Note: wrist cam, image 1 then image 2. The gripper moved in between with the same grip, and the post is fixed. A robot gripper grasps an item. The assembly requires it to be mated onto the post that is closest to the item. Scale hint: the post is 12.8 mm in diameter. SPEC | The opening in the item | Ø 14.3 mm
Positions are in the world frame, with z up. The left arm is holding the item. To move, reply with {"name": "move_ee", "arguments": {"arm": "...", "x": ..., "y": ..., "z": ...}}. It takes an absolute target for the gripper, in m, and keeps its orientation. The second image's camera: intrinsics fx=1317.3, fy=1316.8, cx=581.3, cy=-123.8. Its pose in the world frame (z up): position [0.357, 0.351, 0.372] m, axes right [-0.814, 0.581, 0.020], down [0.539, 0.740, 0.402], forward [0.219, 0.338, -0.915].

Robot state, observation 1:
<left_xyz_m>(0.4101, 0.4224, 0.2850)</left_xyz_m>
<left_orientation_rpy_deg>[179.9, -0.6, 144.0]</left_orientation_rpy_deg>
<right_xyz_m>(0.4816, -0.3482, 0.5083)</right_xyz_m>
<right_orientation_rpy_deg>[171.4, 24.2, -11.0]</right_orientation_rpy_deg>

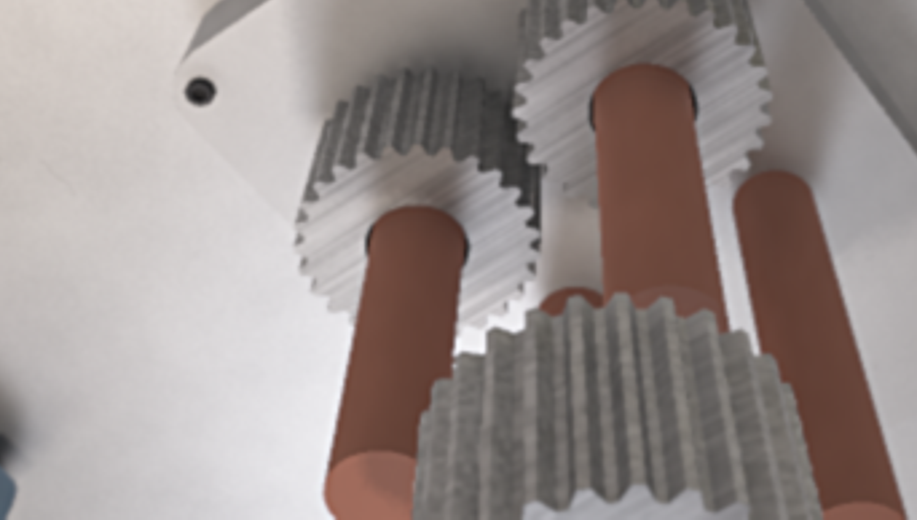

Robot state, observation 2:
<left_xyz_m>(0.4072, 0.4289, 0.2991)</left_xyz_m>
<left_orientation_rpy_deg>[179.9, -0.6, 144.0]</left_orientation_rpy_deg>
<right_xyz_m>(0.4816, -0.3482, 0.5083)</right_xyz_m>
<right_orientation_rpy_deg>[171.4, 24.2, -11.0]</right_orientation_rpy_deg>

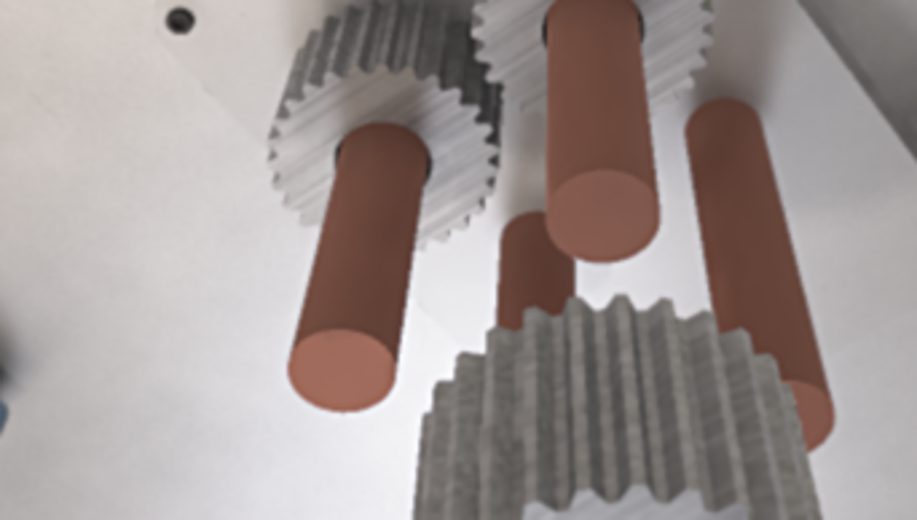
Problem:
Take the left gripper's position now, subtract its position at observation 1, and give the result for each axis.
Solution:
(-0.0029, 0.0065, 0.0141)
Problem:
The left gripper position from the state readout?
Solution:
(0.4072, 0.4289, 0.2991)
